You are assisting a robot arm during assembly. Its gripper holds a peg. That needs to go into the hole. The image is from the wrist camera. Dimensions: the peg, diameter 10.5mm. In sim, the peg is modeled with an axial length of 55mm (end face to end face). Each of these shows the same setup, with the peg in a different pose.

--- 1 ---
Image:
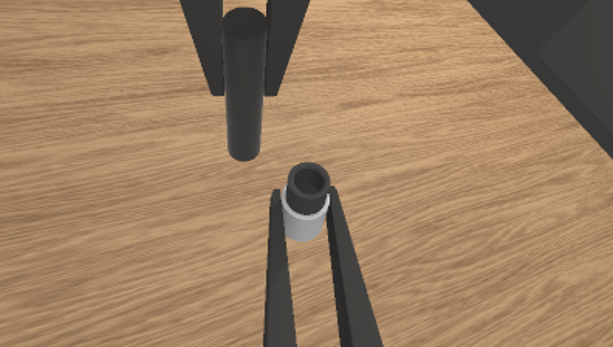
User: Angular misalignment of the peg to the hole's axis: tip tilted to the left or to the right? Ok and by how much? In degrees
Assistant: 0 degrees
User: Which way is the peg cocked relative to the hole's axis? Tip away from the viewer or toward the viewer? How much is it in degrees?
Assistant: 3 degrees away
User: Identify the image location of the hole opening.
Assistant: [309, 180]
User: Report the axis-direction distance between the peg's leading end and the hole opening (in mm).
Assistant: 20.4

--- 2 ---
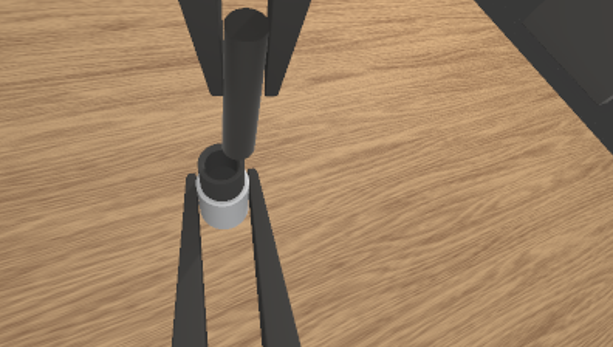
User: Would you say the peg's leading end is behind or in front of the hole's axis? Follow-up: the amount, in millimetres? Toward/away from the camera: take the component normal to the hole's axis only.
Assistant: 4.8 mm behind
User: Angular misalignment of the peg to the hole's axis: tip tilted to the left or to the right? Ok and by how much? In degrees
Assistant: 2 degrees left
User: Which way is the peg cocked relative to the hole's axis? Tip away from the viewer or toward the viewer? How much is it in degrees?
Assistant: 1 degree away
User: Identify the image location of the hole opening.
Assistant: [221, 163]
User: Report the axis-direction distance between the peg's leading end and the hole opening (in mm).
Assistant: 2.5

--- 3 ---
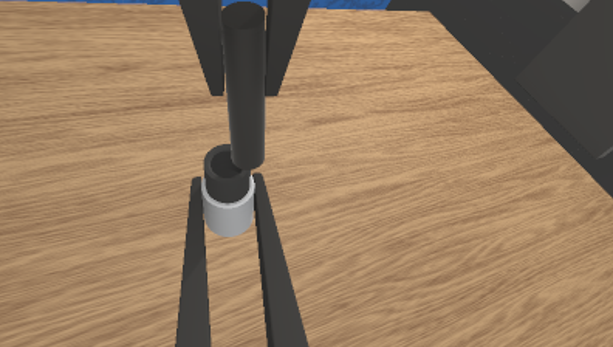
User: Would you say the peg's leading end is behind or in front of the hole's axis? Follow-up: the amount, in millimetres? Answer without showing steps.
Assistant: 0.1 mm behind
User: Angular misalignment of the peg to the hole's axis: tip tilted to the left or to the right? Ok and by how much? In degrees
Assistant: 2 degrees right
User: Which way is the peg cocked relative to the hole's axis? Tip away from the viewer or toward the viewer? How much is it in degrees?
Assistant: 0 degrees
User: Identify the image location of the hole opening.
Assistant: [227, 162]
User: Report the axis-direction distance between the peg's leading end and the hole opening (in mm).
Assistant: 3.0

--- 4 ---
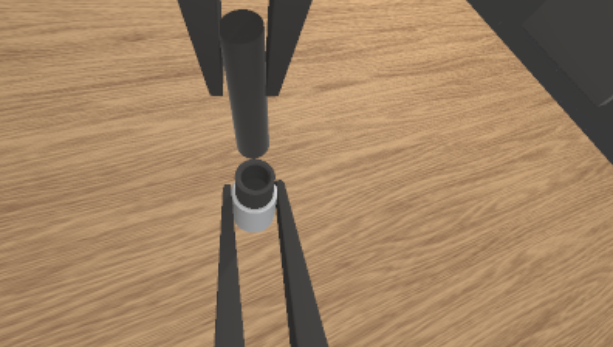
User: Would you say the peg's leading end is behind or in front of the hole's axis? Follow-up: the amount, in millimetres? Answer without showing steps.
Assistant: 3.4 mm in front
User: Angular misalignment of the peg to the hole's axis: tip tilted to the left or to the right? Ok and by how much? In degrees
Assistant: 4 degrees right
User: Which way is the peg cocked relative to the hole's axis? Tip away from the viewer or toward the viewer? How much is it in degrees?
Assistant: 2 degrees away
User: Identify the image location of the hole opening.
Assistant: [255, 176]
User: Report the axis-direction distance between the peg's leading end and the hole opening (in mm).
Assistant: 28.5

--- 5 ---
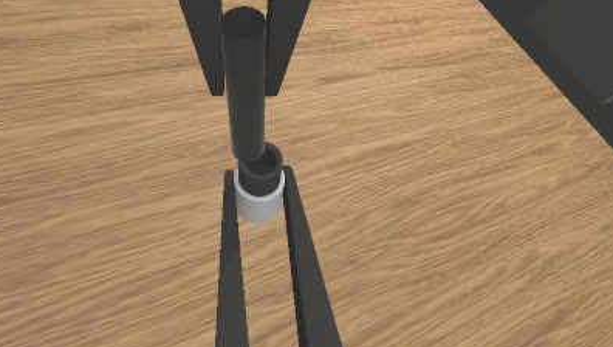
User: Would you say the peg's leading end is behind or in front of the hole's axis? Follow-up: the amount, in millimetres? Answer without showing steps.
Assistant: 0.8 mm in front
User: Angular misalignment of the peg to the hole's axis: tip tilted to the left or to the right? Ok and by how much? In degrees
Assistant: 2 degrees right
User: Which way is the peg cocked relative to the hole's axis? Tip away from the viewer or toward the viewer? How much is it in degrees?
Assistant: 0 degrees
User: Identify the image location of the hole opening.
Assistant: [260, 159]
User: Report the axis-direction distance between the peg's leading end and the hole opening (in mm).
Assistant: 8.6
